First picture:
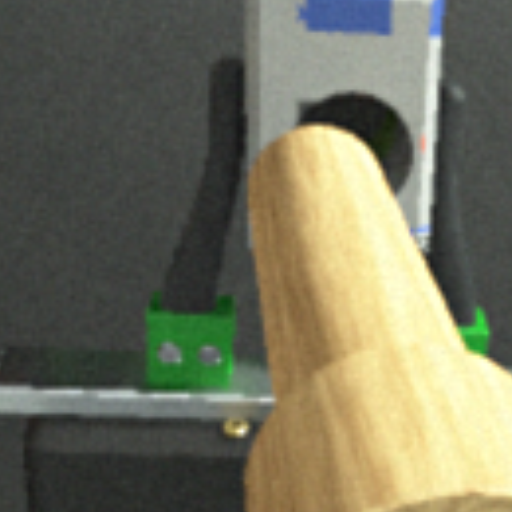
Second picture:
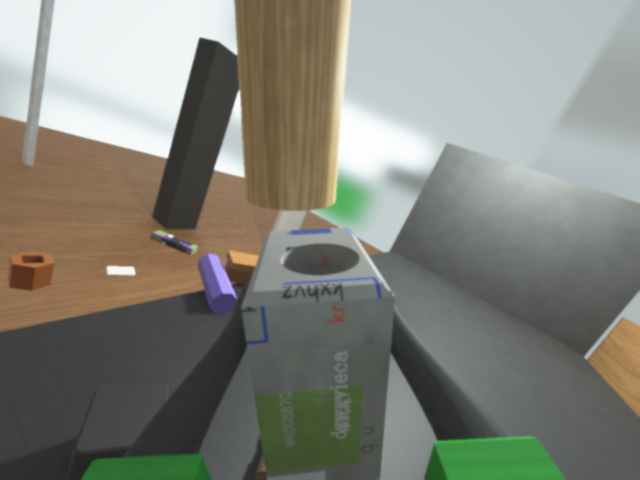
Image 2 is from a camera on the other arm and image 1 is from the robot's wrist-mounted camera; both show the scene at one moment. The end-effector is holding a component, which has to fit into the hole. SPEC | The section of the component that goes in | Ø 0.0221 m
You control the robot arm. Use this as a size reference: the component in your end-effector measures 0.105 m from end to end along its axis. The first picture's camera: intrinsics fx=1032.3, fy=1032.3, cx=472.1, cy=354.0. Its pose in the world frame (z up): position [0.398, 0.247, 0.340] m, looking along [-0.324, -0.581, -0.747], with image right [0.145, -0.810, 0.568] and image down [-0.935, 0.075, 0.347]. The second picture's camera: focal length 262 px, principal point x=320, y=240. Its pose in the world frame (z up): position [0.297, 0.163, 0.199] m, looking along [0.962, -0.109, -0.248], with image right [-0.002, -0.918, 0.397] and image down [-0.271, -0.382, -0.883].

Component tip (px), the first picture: x=315, y=192
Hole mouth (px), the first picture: x=352, y=154
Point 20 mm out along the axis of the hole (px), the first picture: x=359, y=183
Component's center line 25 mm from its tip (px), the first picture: x=332, y=250
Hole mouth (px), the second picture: x=320, y=257
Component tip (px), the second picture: x=291, y=197
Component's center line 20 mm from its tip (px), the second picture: x=292, y=109
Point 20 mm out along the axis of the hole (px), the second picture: x=318, y=186
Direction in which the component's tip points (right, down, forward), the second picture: [-0.05, 0.92, 0.40]
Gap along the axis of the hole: 17.7 mm
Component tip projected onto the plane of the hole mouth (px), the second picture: x=295, y=262
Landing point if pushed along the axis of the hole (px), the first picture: x=312, y=165
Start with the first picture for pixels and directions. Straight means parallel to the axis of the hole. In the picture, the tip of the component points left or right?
left
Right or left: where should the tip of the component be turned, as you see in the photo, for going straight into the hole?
right
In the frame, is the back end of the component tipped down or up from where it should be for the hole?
down
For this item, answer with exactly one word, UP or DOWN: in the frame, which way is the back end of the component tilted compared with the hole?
DOWN
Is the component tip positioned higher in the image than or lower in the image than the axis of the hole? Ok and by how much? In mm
Lower, 1.8 mm
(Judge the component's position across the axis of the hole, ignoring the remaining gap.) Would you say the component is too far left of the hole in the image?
Yes
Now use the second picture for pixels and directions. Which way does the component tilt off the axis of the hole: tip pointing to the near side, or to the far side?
Far side
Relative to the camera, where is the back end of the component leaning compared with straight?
Toward the camera
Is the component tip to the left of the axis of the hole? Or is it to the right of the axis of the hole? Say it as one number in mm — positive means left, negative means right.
7.0
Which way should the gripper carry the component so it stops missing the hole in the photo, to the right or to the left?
It should carry it to the right.
